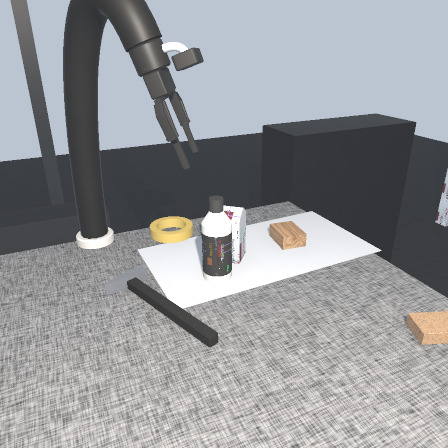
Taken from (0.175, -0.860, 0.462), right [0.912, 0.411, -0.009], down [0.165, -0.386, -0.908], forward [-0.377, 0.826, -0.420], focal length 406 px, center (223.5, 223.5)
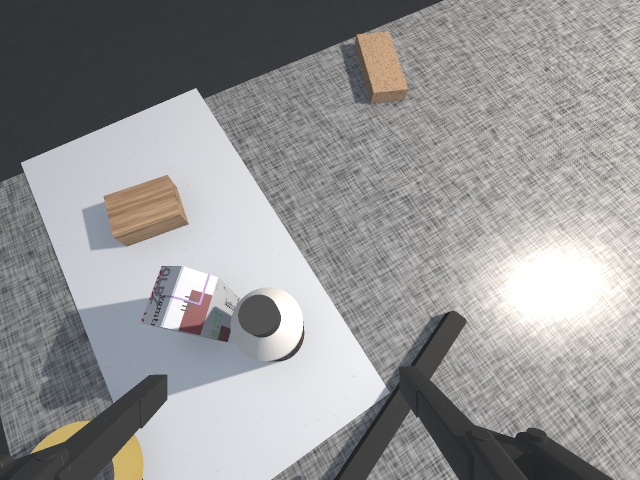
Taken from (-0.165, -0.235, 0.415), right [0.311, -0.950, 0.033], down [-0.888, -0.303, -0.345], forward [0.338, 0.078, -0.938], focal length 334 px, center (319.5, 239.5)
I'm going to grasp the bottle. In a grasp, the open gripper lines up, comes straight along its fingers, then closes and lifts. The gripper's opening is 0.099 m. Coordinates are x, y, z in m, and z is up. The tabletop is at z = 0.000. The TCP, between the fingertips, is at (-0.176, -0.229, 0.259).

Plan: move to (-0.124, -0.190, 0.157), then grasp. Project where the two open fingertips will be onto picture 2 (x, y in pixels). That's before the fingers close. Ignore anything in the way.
(206, 291) and (334, 288)

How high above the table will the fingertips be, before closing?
0.157 m

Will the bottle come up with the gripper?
No.

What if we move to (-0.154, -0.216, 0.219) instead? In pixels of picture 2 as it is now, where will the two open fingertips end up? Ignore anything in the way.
(193, 334) and (368, 329)

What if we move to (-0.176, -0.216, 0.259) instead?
(140, 376) and (371, 368)

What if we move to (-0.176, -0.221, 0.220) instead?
(183, 376) and (367, 370)

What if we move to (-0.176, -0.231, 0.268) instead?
(163, 389) and (409, 381)

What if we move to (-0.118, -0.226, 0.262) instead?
(216, 258) and (422, 254)

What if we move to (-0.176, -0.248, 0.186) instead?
(242, 389) and (399, 383)

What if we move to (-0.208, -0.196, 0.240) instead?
(86, 433) and (305, 424)
